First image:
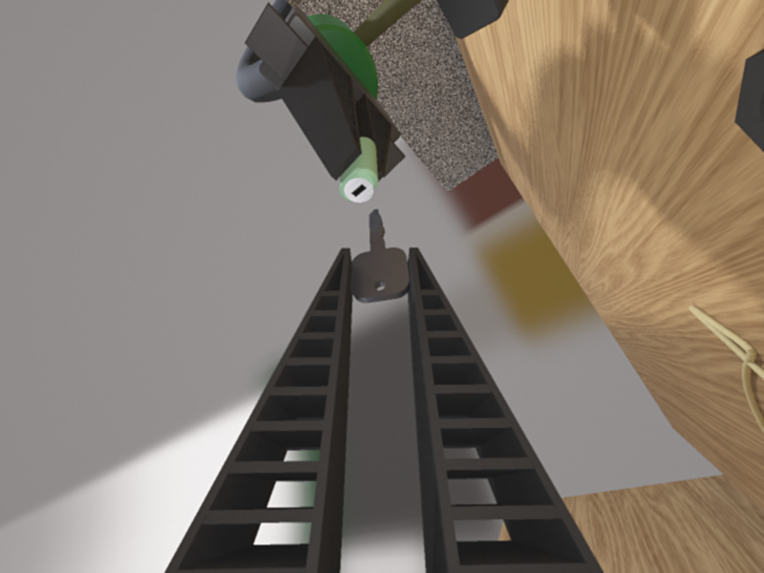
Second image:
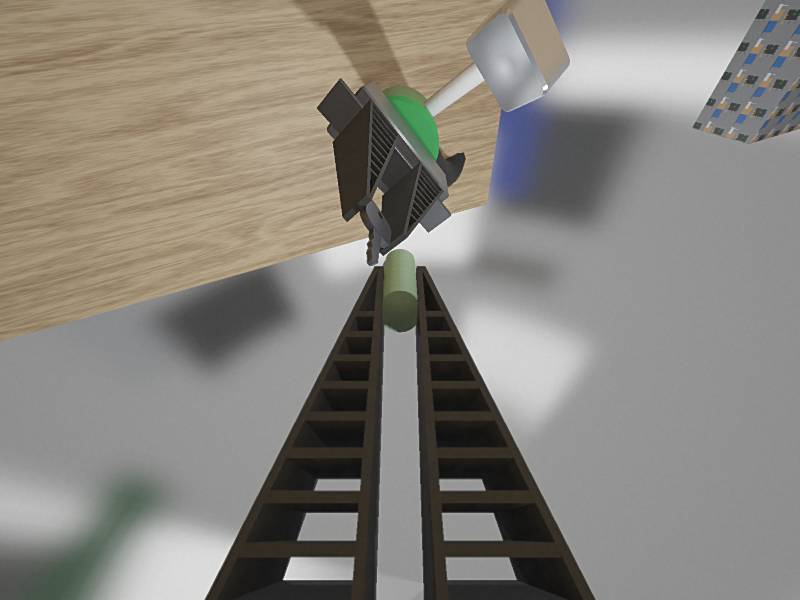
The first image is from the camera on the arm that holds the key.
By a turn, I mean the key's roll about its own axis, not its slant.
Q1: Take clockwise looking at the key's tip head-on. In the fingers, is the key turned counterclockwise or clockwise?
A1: clockwise
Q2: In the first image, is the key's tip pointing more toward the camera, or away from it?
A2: away
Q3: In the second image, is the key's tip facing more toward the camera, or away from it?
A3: toward
